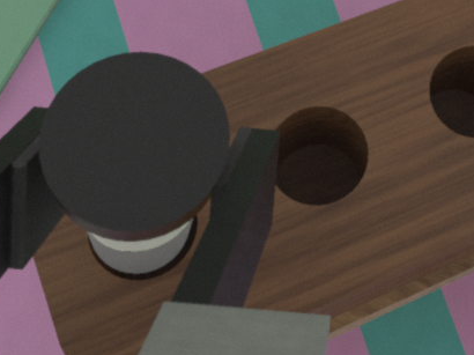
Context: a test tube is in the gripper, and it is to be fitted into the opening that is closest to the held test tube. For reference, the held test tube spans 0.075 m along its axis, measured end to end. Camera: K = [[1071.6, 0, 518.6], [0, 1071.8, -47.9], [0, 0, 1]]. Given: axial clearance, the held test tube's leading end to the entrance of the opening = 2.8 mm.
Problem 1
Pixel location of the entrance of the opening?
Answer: (143,225)

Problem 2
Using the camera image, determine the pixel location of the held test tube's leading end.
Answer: (140,224)

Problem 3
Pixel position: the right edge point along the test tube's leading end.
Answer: (184,226)

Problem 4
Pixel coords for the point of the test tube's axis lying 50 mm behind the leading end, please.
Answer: (138,177)

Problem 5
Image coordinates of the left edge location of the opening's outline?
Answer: (88,224)

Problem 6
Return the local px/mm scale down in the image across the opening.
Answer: 6.0

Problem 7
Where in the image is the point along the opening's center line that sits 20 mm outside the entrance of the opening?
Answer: (125,207)

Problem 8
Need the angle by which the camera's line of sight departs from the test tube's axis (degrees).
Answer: 7°

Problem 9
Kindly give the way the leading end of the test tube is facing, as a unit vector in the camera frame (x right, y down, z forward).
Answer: [-0.31, 0.35, 0.89]

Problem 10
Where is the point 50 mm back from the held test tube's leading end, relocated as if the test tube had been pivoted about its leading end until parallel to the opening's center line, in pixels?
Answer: (85,168)

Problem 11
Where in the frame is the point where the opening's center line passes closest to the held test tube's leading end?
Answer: (140,223)

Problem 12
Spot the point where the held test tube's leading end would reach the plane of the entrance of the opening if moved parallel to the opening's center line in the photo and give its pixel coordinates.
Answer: (142,226)

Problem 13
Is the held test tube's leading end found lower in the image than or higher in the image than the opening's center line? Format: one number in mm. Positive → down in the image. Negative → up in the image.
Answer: +0.2

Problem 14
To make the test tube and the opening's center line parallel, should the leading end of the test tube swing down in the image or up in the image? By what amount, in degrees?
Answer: Down, 1°

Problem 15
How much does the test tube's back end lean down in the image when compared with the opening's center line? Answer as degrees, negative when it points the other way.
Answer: +1
